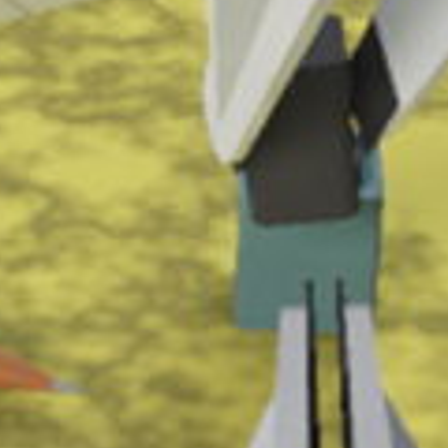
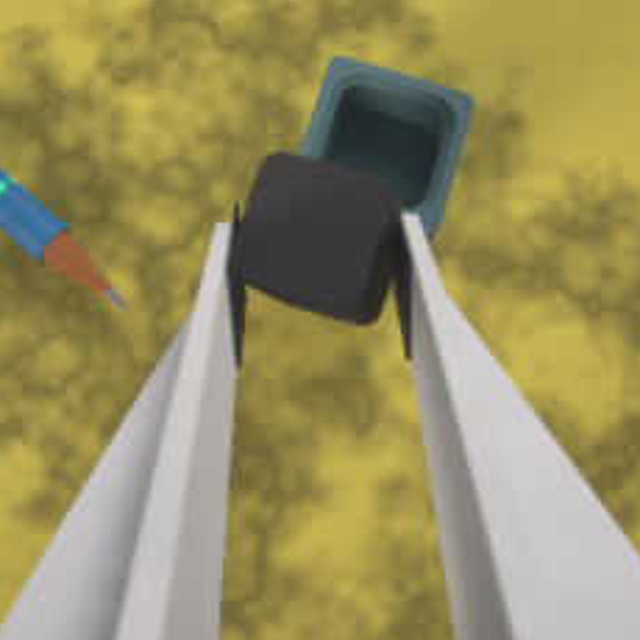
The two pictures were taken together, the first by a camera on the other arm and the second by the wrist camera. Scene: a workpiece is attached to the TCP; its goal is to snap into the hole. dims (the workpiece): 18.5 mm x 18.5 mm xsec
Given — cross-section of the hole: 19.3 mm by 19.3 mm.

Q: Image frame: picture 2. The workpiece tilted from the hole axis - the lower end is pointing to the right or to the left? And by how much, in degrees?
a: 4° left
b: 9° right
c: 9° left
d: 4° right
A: b
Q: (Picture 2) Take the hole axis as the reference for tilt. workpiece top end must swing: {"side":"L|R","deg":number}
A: {"side":"R","deg":9}
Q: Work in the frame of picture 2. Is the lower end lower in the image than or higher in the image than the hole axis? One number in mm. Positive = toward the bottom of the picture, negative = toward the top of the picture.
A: 20.9
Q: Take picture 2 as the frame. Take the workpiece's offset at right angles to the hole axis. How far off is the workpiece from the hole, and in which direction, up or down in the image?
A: 20.9 mm down
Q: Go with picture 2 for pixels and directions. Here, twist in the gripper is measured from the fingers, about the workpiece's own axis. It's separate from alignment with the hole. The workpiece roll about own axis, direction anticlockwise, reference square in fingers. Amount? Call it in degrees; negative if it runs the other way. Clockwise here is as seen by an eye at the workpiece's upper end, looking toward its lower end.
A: -20
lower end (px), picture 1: (305, 194)
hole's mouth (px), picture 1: (310, 159)
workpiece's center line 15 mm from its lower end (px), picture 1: (295, 117)
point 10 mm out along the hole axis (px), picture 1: (312, 111)
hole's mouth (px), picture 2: (383, 143)
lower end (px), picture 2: (338, 260)
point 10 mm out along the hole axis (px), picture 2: (387, 126)
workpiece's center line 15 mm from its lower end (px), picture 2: (324, 245)
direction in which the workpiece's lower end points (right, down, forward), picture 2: [0.15, 0.20, 0.97]
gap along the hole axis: 5.6 mm
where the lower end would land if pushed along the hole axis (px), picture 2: (337, 265)
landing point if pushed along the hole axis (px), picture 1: (304, 222)
